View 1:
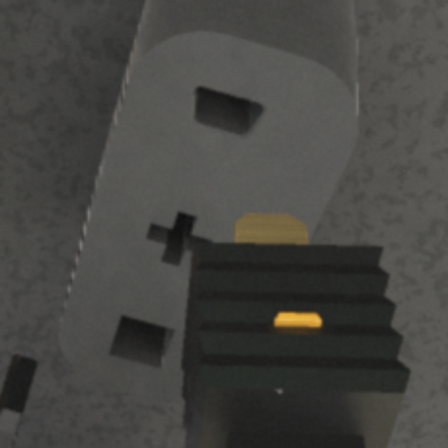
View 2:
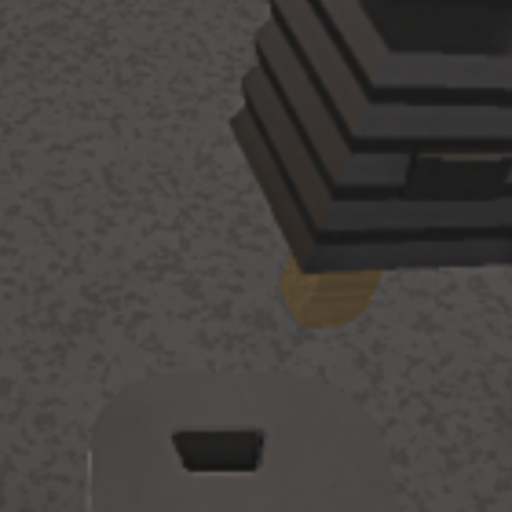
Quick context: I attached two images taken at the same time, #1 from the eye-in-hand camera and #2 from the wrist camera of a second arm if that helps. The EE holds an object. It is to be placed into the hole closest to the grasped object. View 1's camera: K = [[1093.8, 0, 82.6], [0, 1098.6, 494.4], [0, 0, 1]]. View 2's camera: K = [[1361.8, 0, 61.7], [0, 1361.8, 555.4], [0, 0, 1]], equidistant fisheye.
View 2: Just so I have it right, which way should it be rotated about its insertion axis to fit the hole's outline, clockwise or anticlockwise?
Clockwise
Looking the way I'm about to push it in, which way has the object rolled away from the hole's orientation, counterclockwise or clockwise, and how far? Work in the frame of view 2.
Counterclockwise, 13°.
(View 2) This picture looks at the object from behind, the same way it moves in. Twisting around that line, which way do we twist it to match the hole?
Clockwise.
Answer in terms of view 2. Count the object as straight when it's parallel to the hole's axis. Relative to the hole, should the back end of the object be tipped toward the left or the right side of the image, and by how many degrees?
Toward the left side, 6 degrees
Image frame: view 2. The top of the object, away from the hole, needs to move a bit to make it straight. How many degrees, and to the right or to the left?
6° to the left
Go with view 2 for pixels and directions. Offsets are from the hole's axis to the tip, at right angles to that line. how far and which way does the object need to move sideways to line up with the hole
7.1 mm left
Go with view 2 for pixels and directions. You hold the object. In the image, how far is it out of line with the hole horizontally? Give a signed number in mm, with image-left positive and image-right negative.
-7.1 mm
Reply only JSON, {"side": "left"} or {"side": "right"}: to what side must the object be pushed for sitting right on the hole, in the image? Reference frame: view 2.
{"side": "left"}
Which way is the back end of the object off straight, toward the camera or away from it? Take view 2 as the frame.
Away from the camera, by 2°.
